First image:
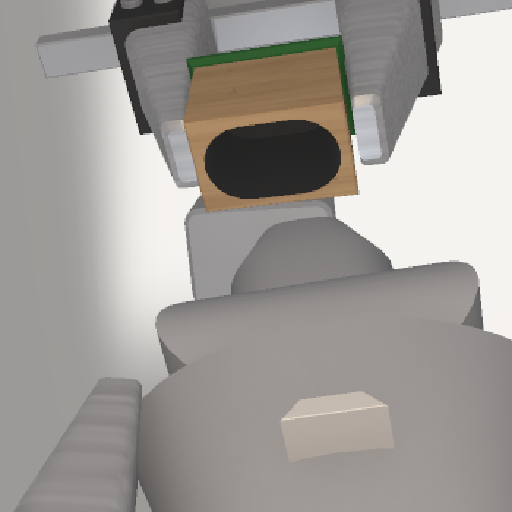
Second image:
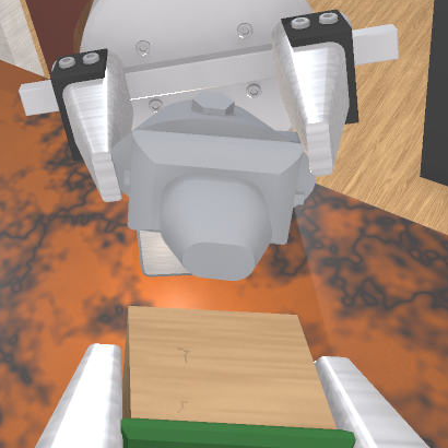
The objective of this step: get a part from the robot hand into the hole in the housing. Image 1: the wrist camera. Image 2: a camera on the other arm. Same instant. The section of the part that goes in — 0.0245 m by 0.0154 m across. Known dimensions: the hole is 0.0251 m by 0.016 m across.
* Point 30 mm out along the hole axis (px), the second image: [187, 237]
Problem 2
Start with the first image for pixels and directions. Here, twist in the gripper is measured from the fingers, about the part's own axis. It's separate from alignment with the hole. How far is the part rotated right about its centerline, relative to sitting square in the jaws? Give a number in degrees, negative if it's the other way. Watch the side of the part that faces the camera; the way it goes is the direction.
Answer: -14
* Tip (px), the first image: [304, 242]
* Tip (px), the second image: [218, 261]
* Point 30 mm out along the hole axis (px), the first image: [270, 278]
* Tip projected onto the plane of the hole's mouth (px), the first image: [301, 168]
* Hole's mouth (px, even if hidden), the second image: [205, 350]
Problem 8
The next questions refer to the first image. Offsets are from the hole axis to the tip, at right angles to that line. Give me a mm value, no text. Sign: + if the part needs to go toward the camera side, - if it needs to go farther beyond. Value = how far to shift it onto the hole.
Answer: 1.7
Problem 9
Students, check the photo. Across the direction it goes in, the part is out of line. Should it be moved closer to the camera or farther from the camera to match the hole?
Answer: Closer
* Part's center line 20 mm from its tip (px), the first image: [321, 338]
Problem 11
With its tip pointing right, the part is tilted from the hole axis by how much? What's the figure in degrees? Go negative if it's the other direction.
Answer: -5
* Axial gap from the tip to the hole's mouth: 20.0 mm
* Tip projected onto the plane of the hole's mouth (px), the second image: [235, 341]
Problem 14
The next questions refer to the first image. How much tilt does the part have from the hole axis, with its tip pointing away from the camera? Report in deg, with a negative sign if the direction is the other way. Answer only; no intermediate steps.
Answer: 1
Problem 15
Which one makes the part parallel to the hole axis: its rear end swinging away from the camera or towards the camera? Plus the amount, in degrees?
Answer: 1° away
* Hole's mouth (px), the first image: [272, 160]
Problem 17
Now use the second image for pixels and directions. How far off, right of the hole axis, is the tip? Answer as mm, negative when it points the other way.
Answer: 5.5
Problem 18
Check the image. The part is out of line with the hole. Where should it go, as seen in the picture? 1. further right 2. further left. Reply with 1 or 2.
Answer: 2
